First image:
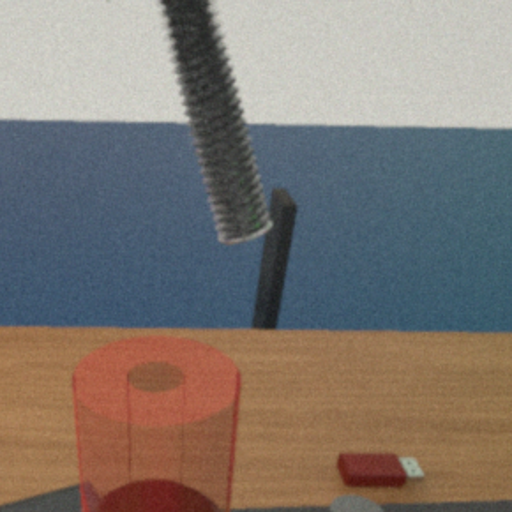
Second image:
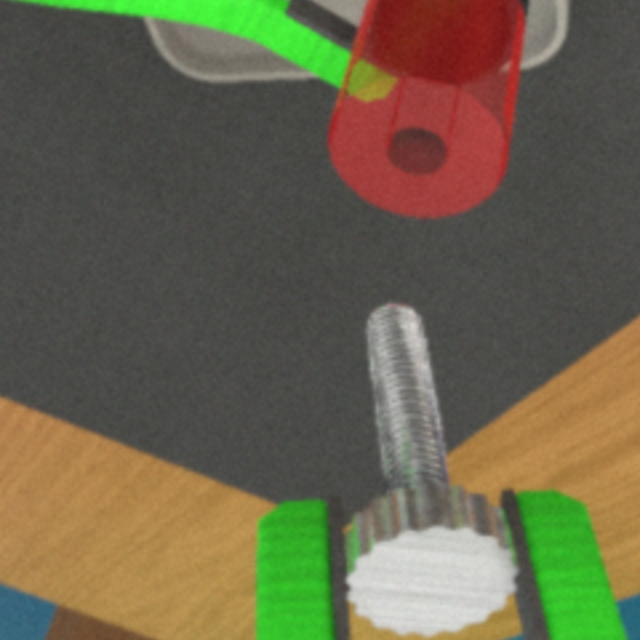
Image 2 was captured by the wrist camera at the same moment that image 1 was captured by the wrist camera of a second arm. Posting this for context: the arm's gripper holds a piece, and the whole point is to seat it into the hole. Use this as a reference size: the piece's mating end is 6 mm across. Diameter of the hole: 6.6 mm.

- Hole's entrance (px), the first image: x=155, y=376
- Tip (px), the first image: x=245, y=233
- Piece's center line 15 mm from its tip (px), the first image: x=208, y=90
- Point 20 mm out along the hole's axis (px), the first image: x=156, y=202
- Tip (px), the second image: x=394, y=324
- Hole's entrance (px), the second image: x=416, y=151
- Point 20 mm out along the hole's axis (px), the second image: x=386, y=292
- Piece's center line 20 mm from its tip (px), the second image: x=413, y=457
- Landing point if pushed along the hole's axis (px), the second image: x=413, y=230
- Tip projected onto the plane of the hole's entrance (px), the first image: x=236, y=346
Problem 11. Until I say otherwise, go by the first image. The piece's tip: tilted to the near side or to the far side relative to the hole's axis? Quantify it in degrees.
3° to the near side
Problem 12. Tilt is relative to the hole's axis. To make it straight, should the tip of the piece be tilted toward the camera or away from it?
The tip should be tilted 3° away from the camera.
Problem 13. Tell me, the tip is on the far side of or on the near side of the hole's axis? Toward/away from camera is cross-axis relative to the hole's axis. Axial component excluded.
Far side
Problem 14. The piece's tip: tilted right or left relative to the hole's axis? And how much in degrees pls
18° right
